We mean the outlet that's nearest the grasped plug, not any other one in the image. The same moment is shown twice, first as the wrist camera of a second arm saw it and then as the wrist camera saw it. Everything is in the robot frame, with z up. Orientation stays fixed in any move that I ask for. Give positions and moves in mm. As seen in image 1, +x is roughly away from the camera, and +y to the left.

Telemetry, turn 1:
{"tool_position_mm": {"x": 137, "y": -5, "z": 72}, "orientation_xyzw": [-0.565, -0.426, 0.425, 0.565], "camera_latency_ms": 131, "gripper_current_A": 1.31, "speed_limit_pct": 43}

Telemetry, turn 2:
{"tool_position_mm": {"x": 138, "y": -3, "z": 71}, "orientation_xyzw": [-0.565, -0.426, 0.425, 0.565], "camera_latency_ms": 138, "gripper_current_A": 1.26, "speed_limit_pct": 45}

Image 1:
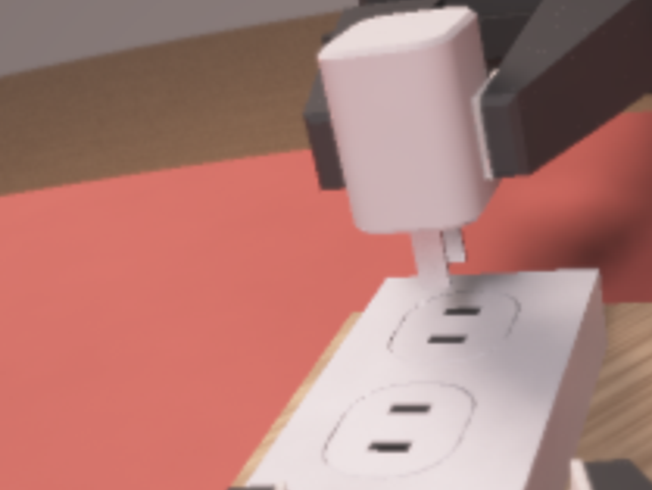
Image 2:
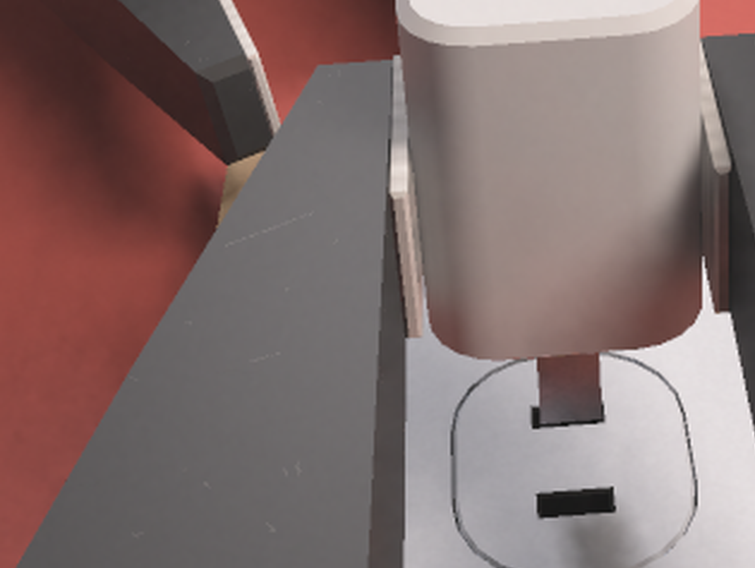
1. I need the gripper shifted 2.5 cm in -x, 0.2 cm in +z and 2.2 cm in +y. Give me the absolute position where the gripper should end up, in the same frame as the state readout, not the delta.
{"x": 113, "y": 19, "z": 73}
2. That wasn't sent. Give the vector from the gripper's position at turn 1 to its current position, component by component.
{"x": 1, "y": 2, "z": -1}
